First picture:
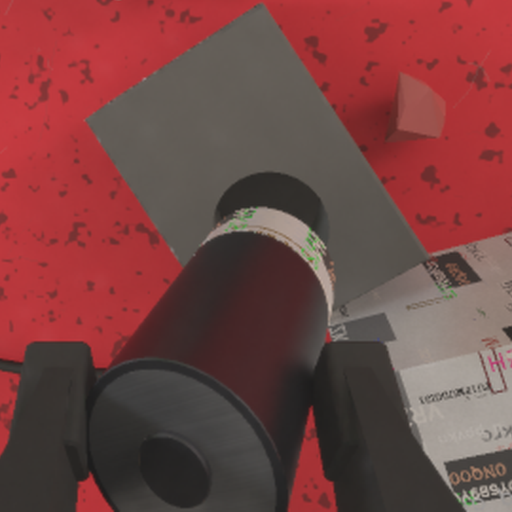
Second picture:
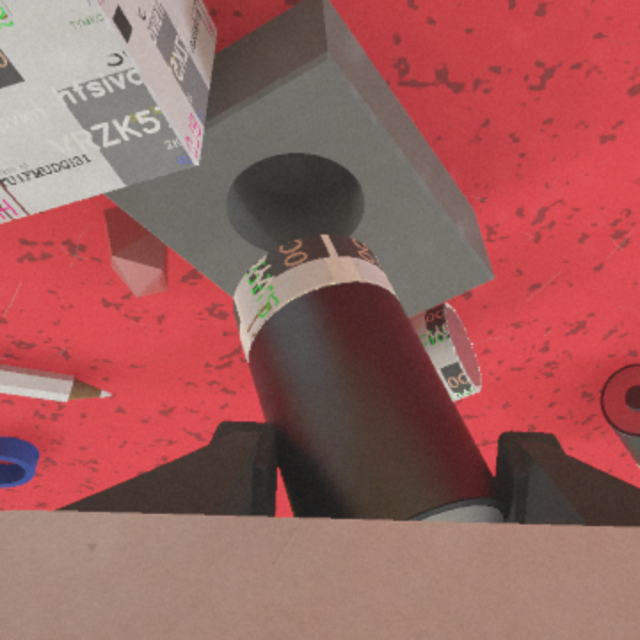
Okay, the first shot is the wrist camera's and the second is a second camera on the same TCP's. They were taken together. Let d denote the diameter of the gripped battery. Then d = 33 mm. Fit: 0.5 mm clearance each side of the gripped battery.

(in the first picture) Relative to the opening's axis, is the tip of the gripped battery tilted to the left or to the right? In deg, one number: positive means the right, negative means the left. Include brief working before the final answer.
Tip at (267, 271)
50 mm back along its center line: (200, 413)
If it were straight, that would be at (280, 418)
The difference has a component of 79.5 px to the left
At about 6.15 px/mm, that's 79.5 / 6.15 = 12.9 mm
Its tail end leans asin(12.9 / 50) = 15° that way, so its tip points to the right
So: 15
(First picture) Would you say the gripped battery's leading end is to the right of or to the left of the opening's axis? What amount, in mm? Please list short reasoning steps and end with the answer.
Tip at (267, 271), opening at (270, 227)
Gap along the axis ≈ 27.5 mm
Pushed straight in, it lands at (263, 227)
Its miss has a component of 6.8 px to the left
Scale that way ≈ 3.42 px/mm
Offset = 6.8 / 3.42 = 2.0 mm
So: Left, 2.0 mm
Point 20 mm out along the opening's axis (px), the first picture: (273, 258)
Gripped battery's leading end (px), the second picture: (308, 291)
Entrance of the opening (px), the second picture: (296, 207)
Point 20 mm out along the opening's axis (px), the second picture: (298, 266)
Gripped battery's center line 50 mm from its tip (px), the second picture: (394, 498)
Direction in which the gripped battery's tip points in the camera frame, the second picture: [-0.39, -0.62, 0.68]
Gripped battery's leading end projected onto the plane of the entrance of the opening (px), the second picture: (304, 207)
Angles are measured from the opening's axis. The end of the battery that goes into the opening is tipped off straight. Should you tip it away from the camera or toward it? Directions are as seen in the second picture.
toward
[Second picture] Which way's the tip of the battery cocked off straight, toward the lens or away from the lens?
Away
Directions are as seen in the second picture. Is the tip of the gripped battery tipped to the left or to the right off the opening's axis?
Left
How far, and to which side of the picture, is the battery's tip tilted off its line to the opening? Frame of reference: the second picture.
15° to the left
